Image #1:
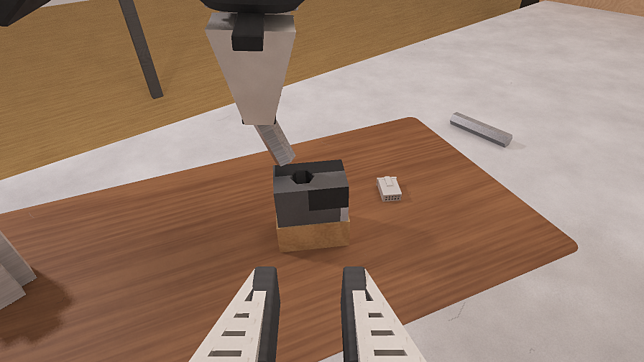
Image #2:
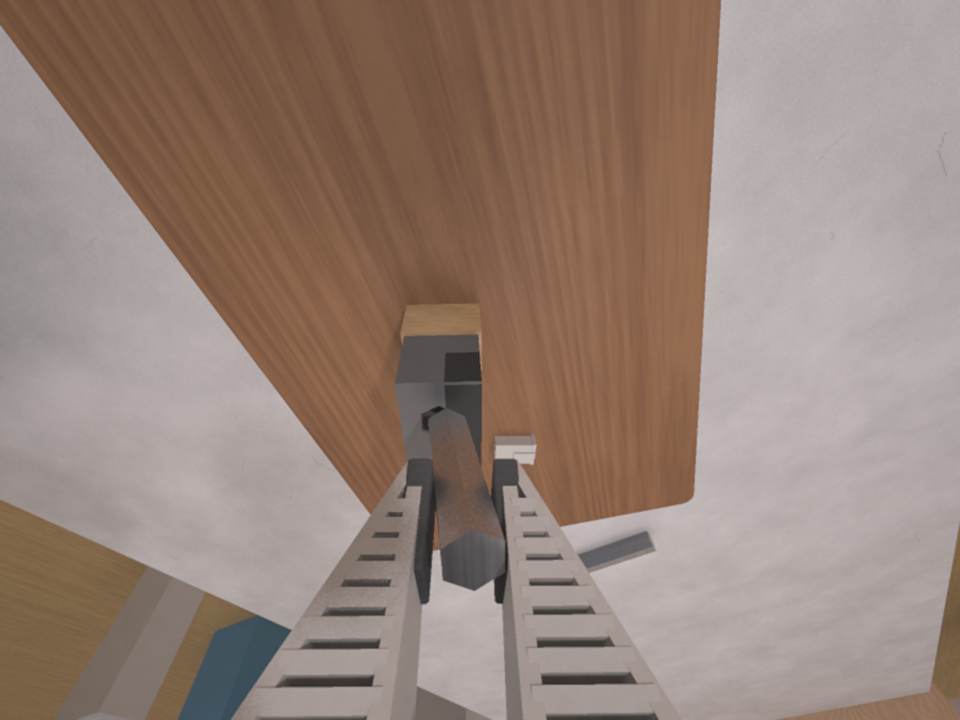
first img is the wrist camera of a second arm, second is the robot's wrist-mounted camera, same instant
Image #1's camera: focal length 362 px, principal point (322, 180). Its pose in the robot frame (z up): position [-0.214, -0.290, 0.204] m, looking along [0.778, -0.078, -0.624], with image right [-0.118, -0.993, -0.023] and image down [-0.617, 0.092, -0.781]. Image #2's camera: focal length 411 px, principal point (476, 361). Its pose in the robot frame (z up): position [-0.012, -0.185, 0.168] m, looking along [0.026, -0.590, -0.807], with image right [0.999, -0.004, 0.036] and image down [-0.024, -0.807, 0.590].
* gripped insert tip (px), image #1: (285, 159)
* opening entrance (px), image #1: (302, 176)
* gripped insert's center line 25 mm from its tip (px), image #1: (267, 127)
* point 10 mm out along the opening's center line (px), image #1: (301, 164)
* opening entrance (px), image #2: (439, 422)
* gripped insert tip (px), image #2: (447, 427)
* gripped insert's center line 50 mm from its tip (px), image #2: (465, 517)
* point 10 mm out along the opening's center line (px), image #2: (438, 441)
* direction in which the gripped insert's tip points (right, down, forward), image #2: [-0.15, -0.25, 0.96]
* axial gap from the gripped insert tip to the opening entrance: 1.25 cm
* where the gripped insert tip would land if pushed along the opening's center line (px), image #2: (447, 402)
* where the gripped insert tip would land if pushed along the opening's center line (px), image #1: (287, 174)
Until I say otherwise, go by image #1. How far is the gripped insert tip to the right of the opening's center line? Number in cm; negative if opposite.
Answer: -0.97
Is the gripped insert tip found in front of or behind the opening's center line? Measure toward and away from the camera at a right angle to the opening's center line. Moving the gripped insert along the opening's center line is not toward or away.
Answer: behind
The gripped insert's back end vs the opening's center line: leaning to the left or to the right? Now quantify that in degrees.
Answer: left, 21 degrees
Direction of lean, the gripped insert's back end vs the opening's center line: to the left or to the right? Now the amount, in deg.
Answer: left, 21 degrees
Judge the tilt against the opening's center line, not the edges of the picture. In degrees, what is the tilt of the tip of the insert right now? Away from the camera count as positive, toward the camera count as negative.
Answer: -7°
